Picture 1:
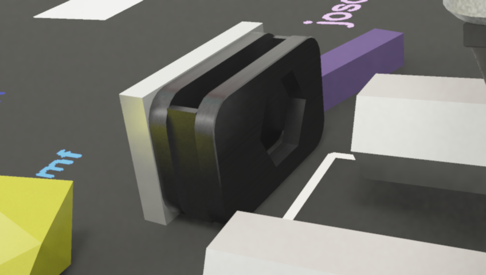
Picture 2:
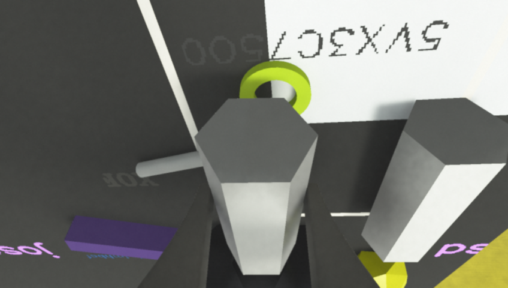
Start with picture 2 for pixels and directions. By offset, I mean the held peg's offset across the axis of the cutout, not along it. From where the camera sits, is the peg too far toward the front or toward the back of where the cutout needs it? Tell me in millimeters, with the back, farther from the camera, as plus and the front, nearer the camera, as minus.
-2.6 mm
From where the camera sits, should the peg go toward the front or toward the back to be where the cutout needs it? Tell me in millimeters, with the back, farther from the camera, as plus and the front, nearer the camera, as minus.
+2.6 mm
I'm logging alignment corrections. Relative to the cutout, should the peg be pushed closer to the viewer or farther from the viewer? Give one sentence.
It should be pushed farther from the viewer.
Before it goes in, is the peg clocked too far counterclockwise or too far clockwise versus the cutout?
counterclockwise
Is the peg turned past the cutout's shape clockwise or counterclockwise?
counterclockwise
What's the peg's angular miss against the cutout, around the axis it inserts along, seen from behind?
2 degrees counterclockwise
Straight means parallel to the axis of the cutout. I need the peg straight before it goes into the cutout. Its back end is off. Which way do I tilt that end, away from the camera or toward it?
Away from the camera.
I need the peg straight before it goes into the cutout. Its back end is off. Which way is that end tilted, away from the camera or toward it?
Toward the camera.
